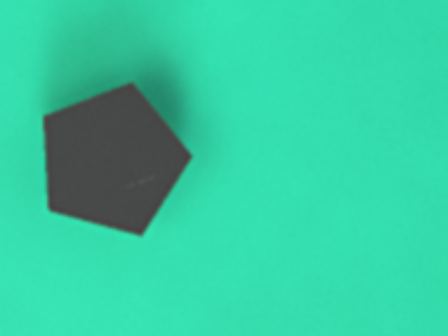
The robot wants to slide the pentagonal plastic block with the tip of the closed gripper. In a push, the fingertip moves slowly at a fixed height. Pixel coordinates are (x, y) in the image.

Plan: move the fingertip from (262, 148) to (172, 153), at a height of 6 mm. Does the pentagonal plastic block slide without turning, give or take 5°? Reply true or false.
true
